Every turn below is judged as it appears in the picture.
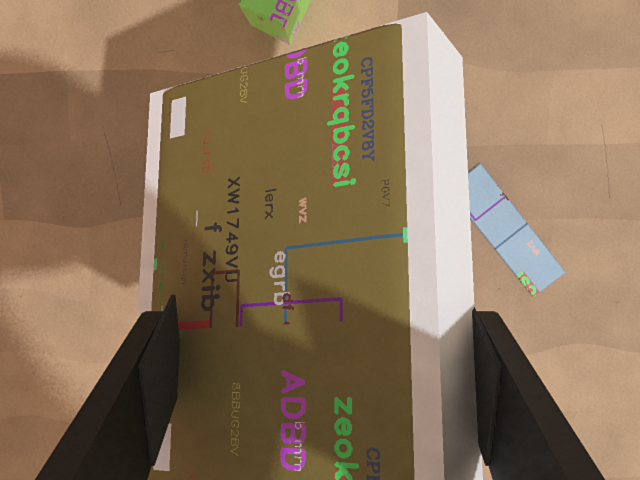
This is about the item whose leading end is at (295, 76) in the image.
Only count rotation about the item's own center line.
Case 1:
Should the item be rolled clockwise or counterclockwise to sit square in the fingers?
Clockwise
